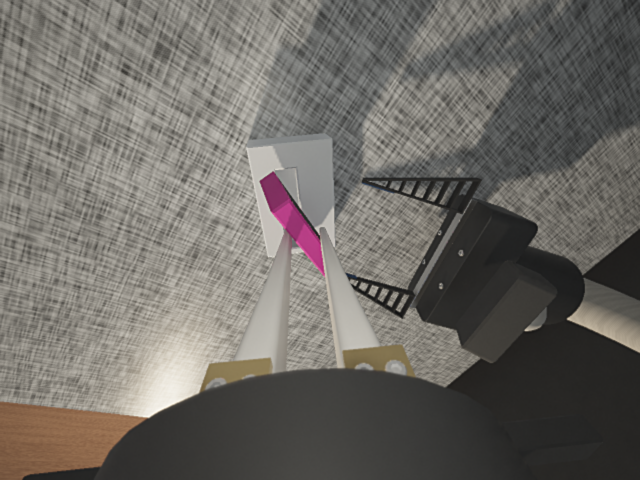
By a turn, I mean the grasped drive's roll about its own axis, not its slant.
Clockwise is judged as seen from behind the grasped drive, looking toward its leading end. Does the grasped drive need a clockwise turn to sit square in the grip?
Yes
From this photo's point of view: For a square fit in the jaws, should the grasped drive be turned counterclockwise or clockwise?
Clockwise
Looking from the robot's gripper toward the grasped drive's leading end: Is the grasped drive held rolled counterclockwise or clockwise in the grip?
Counterclockwise
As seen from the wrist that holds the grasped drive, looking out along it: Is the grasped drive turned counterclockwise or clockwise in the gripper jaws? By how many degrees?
Counterclockwise, 27 deg
